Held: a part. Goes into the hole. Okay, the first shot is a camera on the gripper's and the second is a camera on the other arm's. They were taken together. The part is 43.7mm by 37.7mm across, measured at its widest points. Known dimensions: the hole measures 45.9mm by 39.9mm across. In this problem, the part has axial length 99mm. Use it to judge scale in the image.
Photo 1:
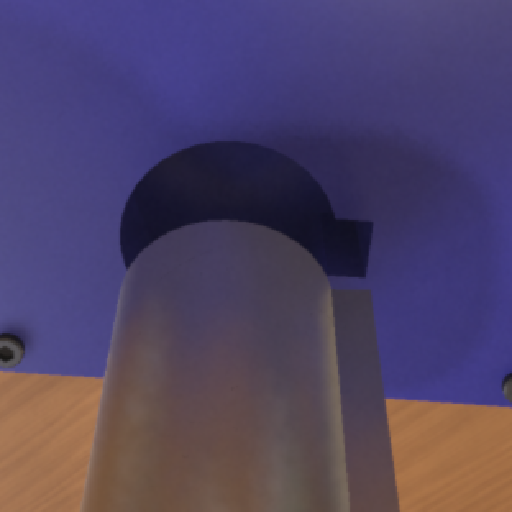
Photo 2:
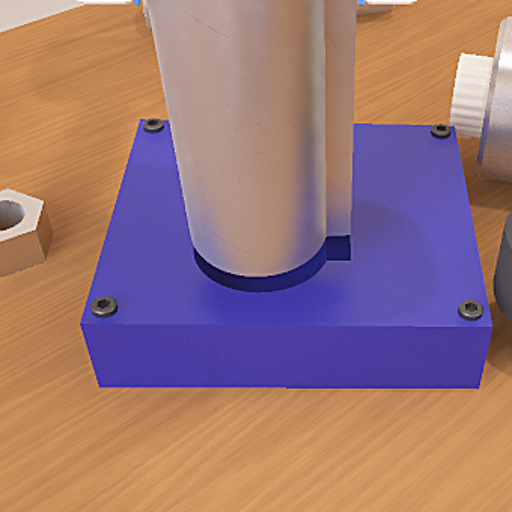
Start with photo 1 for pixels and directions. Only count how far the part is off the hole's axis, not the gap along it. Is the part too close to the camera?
No.
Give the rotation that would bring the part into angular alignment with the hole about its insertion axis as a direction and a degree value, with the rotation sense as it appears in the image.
clockwise 4 deg
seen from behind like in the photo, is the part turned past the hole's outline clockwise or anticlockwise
anticlockwise
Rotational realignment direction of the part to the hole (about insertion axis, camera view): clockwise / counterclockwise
clockwise
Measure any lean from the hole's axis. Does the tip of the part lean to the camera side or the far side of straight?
It leans to the camera side, by 5°.
